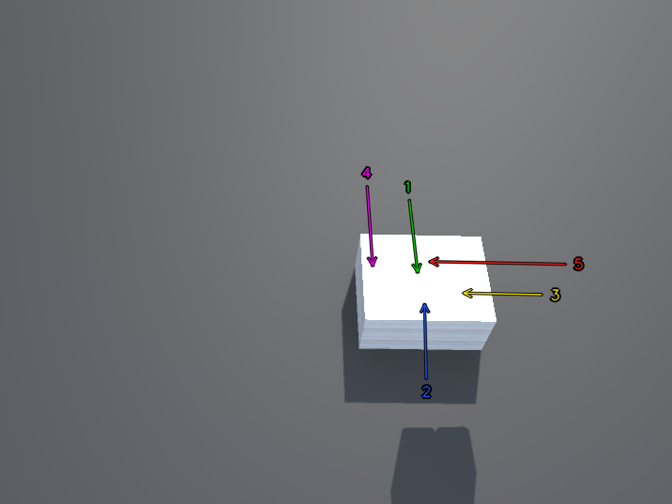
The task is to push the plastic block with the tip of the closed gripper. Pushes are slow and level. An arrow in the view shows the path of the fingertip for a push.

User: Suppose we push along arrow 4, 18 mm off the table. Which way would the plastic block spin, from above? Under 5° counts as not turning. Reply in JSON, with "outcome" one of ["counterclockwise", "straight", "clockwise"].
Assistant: {"outcome": "counterclockwise"}
